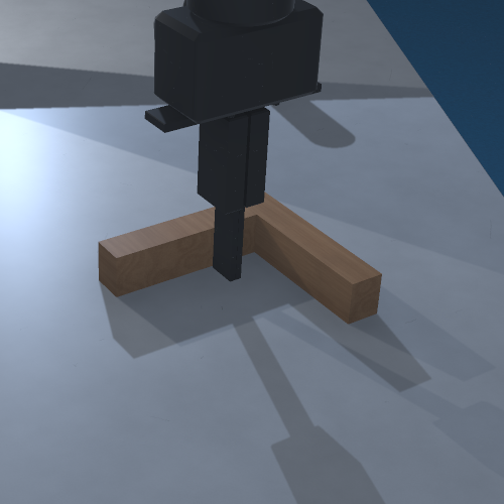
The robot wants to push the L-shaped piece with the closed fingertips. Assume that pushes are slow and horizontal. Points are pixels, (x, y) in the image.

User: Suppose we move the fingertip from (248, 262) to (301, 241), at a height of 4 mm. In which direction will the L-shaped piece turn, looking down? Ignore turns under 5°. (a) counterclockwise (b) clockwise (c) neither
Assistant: c
